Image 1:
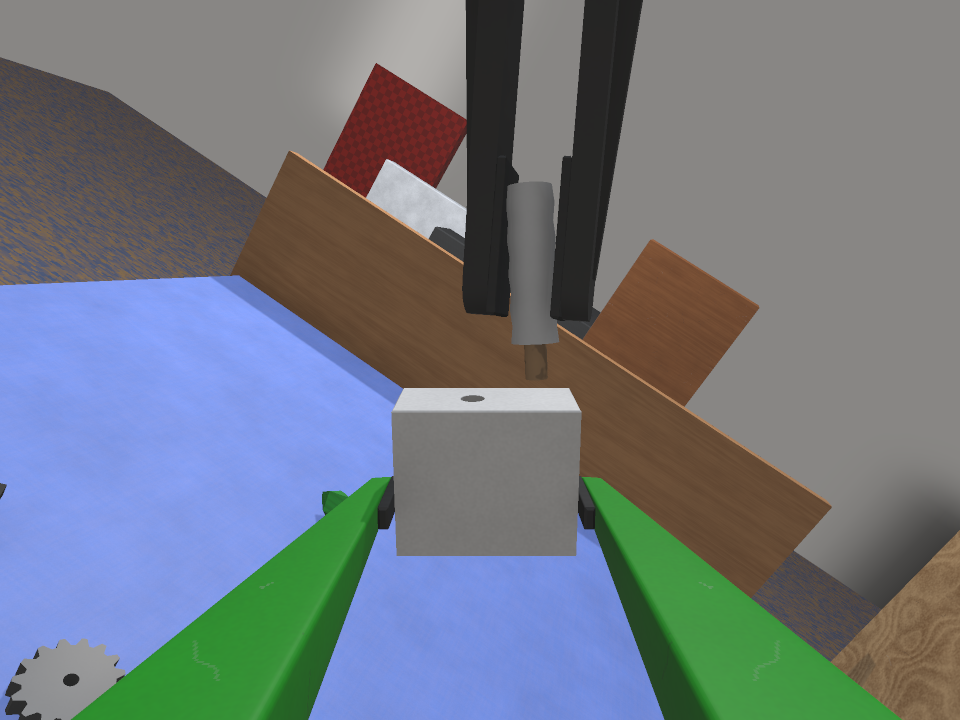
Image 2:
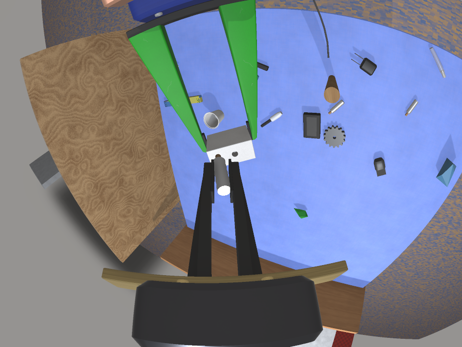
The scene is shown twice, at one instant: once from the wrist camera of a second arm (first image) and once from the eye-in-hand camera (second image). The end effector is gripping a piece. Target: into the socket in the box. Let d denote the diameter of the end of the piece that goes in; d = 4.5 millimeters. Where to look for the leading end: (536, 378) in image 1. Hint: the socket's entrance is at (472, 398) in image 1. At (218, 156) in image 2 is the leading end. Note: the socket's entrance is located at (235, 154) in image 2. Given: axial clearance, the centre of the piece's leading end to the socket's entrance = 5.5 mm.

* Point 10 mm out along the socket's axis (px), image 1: (472, 351)
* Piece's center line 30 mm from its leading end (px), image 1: (530, 225)
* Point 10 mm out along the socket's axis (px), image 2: (236, 160)
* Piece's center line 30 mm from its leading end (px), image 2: (222, 182)
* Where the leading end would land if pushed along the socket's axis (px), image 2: (217, 152)
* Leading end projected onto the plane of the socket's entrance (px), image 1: (536, 405)

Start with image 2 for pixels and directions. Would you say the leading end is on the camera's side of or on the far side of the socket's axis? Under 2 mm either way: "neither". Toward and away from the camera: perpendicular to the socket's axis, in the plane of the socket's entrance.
Camera's side

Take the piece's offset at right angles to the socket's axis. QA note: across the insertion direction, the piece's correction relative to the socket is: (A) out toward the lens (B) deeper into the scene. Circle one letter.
B

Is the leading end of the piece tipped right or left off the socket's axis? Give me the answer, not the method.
Left

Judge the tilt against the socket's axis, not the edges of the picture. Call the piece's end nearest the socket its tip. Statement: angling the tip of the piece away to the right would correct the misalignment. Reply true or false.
true

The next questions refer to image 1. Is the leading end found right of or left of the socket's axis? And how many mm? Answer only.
Right, 13.0 mm

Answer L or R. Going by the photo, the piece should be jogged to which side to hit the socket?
L
